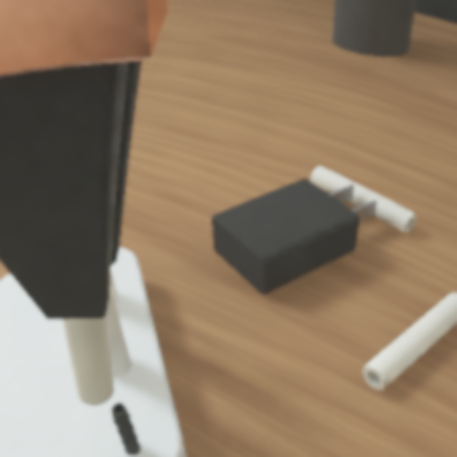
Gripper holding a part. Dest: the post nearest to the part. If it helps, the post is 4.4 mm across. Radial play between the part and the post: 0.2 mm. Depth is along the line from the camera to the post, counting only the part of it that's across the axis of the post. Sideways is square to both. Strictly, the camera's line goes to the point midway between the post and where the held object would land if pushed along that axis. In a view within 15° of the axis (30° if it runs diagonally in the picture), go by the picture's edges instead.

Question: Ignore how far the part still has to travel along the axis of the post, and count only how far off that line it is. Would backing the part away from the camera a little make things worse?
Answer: Yes
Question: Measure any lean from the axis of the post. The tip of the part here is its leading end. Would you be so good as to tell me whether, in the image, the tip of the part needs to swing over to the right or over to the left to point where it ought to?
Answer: It needs to swing 7° over to the right.
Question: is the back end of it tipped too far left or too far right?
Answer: right
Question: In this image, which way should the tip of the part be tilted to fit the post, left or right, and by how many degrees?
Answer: Right, 7 degrees
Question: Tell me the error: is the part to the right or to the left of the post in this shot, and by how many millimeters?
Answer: To the left, 3.4 millimeters
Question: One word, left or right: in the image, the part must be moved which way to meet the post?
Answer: right
